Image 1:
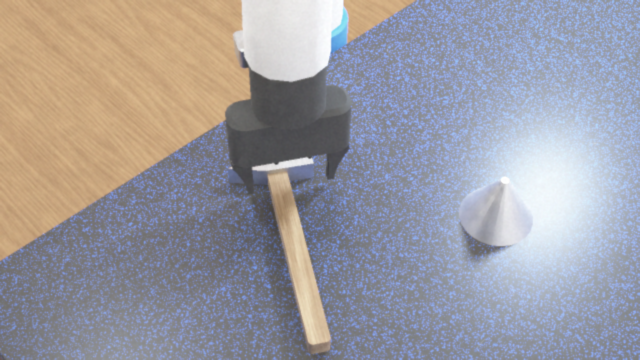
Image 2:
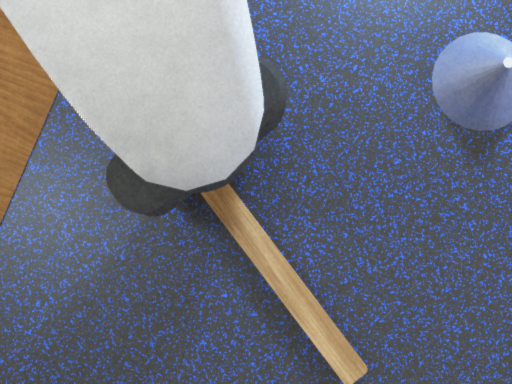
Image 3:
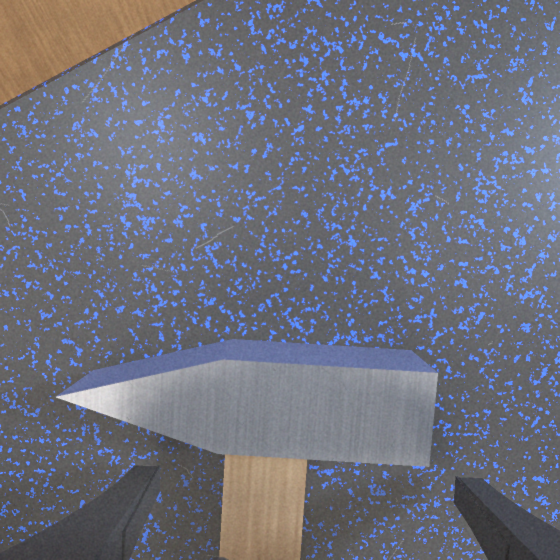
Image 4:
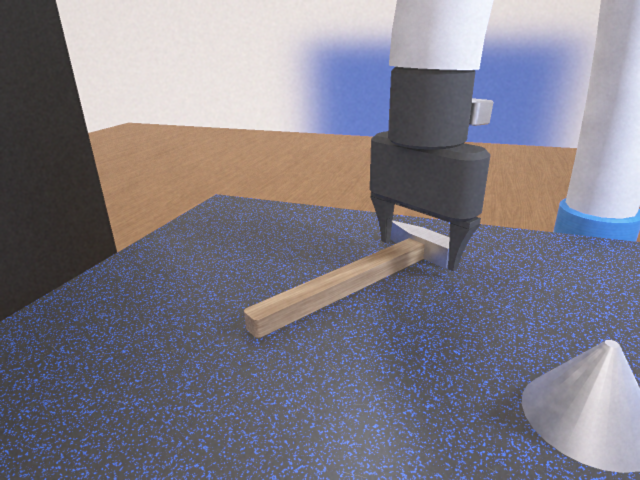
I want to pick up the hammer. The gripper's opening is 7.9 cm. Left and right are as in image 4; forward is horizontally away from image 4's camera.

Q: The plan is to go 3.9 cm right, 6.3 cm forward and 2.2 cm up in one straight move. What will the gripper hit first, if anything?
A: The hammer
